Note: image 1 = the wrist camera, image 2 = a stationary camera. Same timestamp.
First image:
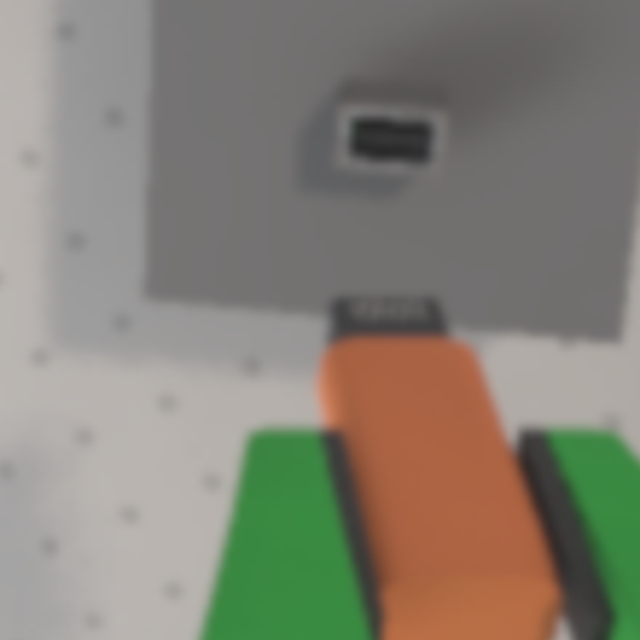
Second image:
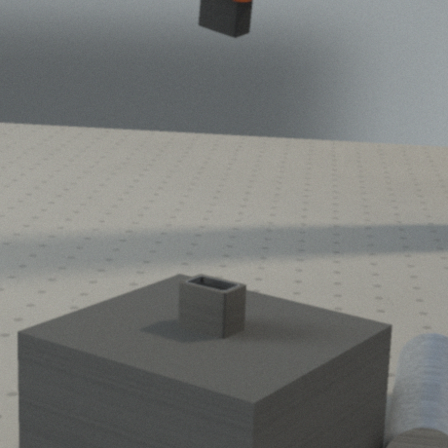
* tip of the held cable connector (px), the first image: [382, 321]
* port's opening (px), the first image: [390, 140]
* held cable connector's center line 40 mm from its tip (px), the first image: [455, 579]
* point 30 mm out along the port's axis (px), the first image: [387, 215]
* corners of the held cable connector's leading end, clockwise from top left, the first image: [329, 296], [439, 296], [434, 346], [325, 346]
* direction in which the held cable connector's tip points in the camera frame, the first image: [0.00, -0.44, 0.90]
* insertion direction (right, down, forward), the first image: [0.19, -0.28, 0.94]
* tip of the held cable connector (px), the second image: [223, 29]
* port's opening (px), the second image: [212, 283]
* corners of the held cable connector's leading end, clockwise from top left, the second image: [196, 25], [212, 20], [250, 33], [235, 38]
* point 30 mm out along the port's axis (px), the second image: [216, 171]
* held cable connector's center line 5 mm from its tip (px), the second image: [225, 9]
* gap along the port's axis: 65.9 mm
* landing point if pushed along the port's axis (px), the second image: [215, 282]
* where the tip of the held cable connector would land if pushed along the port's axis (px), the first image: [391, 131]
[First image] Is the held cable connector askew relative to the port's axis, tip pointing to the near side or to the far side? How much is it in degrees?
near side, 10°
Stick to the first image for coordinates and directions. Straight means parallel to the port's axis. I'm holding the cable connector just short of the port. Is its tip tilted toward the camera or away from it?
Toward the camera.
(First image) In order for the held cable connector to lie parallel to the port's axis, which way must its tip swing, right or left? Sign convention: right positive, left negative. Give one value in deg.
11
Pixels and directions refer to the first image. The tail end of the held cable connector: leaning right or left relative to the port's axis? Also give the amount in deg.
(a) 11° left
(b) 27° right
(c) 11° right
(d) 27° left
c
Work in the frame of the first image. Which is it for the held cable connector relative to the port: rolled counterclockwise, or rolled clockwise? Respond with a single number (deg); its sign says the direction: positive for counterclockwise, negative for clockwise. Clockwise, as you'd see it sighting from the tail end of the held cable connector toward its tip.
0
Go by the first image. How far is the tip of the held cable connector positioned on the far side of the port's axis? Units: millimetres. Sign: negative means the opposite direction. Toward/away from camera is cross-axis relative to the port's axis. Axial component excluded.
-1.4
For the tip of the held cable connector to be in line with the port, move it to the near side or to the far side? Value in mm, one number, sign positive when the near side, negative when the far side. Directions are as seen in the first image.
-1.4
